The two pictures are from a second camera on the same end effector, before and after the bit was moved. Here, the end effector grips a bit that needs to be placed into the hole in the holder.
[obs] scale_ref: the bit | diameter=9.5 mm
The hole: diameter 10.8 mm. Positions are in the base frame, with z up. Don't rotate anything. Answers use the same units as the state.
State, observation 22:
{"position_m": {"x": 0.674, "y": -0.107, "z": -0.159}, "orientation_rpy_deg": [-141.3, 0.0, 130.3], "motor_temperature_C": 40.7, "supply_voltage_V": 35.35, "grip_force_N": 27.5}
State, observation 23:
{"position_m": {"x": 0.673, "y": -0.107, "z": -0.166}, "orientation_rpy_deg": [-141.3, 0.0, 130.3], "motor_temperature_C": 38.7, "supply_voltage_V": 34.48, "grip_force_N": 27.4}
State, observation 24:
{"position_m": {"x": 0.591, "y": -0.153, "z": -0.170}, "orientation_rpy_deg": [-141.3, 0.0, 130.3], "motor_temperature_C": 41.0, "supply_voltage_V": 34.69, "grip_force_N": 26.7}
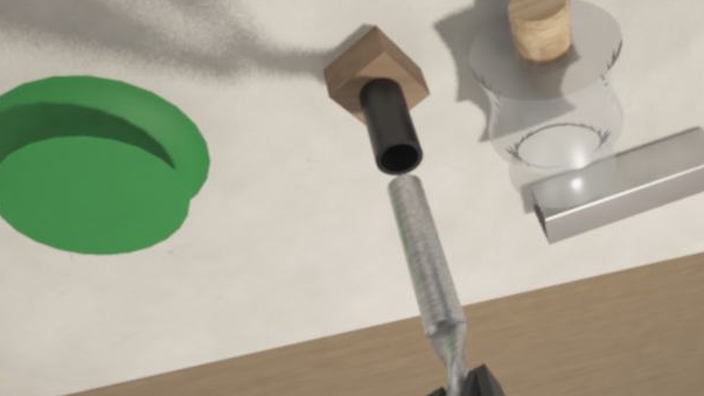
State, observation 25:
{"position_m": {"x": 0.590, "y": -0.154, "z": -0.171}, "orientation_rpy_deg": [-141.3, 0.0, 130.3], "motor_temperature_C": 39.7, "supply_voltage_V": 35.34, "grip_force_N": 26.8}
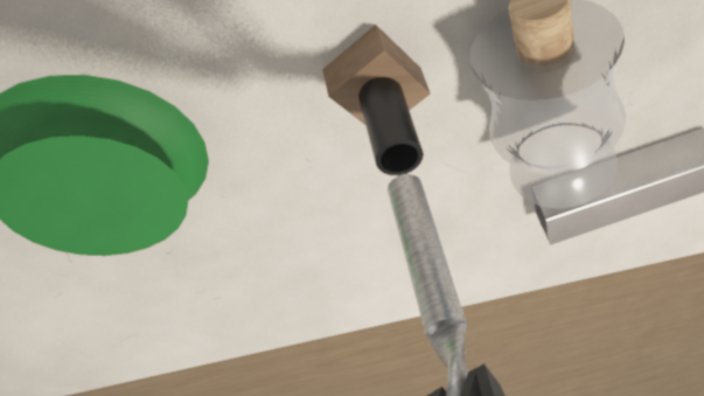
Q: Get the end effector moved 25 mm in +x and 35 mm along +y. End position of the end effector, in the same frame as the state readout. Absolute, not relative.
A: {"x": 0.615, "y": -0.119, "z": -0.171}

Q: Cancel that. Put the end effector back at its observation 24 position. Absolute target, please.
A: {"x": 0.591, "y": -0.153, "z": -0.170}
